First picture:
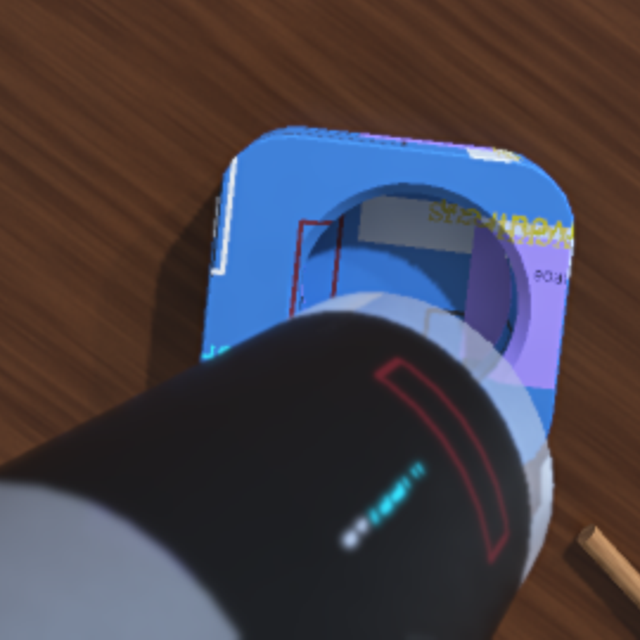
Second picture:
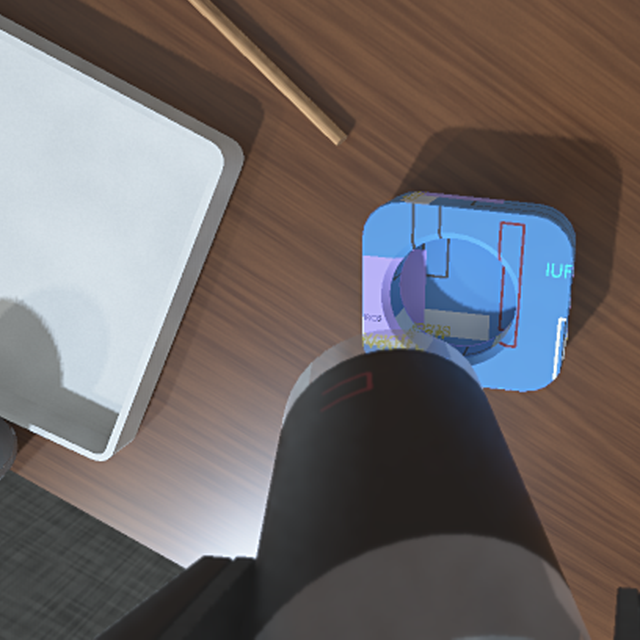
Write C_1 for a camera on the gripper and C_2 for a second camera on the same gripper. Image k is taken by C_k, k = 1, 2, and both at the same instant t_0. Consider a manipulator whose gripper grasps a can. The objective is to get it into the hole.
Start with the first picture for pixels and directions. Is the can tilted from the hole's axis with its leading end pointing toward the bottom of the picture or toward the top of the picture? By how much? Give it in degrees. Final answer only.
Down, 1 degree
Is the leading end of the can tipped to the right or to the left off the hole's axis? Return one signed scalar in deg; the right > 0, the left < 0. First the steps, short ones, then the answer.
Leading end at (393, 452)
30 mm back along its center line: (268, 571)
If it were straight, that would be at (396, 592)
The difference has a component of 129.3 px to the left
At about 11.7 px/mm, that's 129.3 / 11.7 = 11.1 mm
Its back end leans asin(11.1 / 30) = 22° that way, so its leading end points to the right
Answer: +22
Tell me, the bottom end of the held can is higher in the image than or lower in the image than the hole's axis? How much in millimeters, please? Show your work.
Leading end at (393, 452), hole at (407, 304)
Gap along the axis ≈ 65.1 mm
Pushed straight in, it lands at (390, 304)
Its miss has a component of 0.3 px toward the bottom of the picture
Scale that way ≈ 5.77 px/mm
Offset = 0.3 / 5.77 = 0.1 mm
Answer: Lower, 0.1 mm
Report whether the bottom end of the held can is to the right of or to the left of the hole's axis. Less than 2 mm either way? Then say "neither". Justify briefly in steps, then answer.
Leading end at (393, 452), hole at (407, 304)
Gap along the axis ≈ 65.1 mm
Pushed straight in, it lands at (390, 304)
Its miss has a component of 17.4 px to the left
Scale that way ≈ 5.83 px/mm
Offset = 17.4 / 5.83 = 3.0 mm
Answer: Left
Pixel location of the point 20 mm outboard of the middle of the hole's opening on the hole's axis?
(410, 337)
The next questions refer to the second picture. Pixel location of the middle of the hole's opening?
(451, 302)
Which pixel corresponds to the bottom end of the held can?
(388, 413)
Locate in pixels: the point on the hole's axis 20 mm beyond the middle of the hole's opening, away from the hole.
(433, 327)
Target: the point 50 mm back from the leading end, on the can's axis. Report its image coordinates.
(411, 613)
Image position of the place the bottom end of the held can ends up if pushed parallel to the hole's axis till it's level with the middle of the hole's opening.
(461, 302)
